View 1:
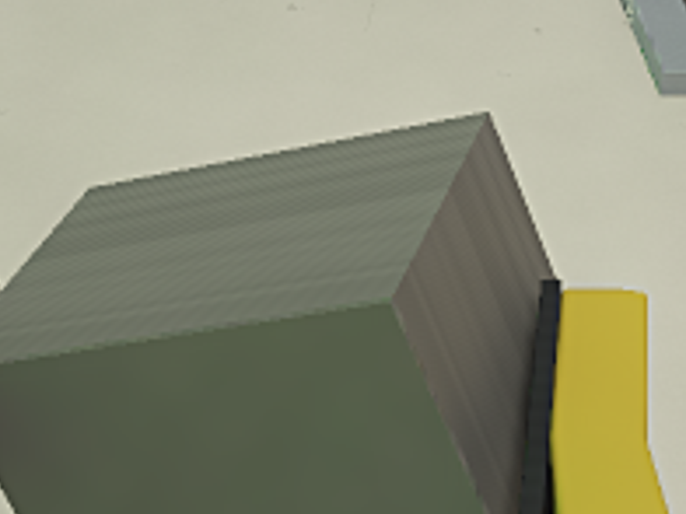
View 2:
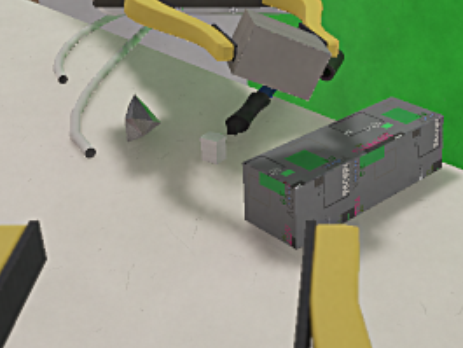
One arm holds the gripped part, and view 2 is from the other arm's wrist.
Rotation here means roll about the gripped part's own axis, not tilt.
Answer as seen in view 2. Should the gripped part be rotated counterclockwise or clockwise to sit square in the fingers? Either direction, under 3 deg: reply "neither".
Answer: Counterclockwise
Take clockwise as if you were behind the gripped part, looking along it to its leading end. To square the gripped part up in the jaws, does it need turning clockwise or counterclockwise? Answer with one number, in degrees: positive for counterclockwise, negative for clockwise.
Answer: -18
